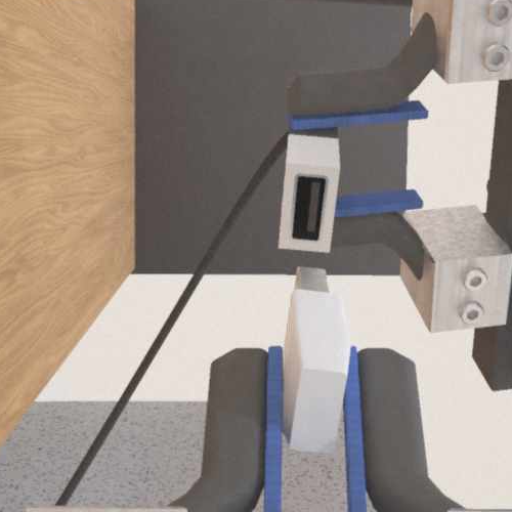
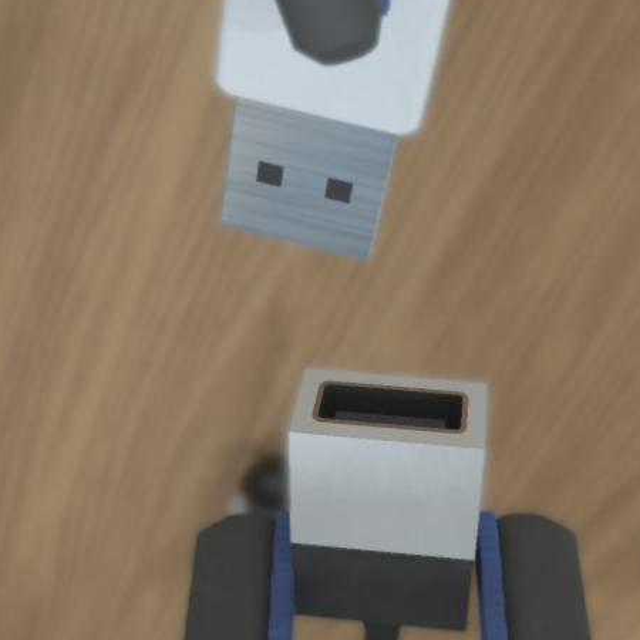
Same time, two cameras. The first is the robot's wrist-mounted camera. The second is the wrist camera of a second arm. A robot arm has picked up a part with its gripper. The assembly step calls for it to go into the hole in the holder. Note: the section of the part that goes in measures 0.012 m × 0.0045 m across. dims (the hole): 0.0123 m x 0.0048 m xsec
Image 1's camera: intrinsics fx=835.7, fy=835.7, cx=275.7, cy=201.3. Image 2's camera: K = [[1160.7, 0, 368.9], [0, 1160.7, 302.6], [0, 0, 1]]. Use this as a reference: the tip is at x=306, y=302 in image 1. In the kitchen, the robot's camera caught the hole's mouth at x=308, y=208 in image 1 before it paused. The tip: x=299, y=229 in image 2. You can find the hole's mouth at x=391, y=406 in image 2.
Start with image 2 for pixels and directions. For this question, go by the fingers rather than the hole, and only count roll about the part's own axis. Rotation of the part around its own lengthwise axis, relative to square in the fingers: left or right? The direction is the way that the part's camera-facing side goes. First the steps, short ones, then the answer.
Across its tip, its midline runs from x=226, y=211 to x=373, y=247
Square in the fingers, that would run from x=224, y=217 to x=374, y=241
So it's rolled about 8° left
So: left

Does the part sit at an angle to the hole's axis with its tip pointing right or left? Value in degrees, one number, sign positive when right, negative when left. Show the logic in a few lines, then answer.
Tip at x=299, y=229
10 mm back along its center line: x=318, y=118
If it were straight, that would be at x=298, y=112
The difference has a component of 20.9 px right
At about 13.54 px/mm, that's 20.9 / 13.54 = 1.5 mm
Its tail end leans asin(1.5 / 10) = 9° that way, so its tip points left
So: -9

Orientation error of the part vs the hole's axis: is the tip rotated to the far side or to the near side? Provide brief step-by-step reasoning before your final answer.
Tip at x=299, y=229
10 mm back along its center line: x=318, y=118
If it were straight, that would be at x=298, y=112
The difference has a component of 3.3 px to the near side
At about 5.72 px/mm, that's 3.3 / 5.72 = 0.6 mm
Its tail end leans asin(0.6 / 10) = 3° that way, so its tip points to the far side
So: far side

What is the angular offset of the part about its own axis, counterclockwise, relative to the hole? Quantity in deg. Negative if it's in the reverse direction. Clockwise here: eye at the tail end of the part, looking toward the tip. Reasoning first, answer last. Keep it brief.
Across its tip, its midline runs from x=226, y=211 to x=373, y=247
Matched to the hole, that would run from x=225, y=213 to x=374, y=245
So it's rolled about 3° clockwise
So: -3
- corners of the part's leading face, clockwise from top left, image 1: x=297, y=265, x=325, y=268, x=314, y=337, x=287, y=334
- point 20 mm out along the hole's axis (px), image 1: x=307, y=268
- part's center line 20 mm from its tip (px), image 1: x=312, y=362
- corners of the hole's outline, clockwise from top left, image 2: x=324, y=384, x=463, y=395, x=460, y=430, x=317, y=418
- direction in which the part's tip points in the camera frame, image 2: [-0.18, 0.79, 0.59]
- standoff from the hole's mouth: 17.5 mm
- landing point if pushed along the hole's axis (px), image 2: x=302, y=403
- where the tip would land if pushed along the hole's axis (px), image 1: x=307, y=247

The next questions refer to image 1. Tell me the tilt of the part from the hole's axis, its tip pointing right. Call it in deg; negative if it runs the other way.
-3

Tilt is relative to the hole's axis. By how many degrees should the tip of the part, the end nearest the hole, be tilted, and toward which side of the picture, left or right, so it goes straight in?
3° to the right

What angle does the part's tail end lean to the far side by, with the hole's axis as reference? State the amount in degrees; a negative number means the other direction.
-9
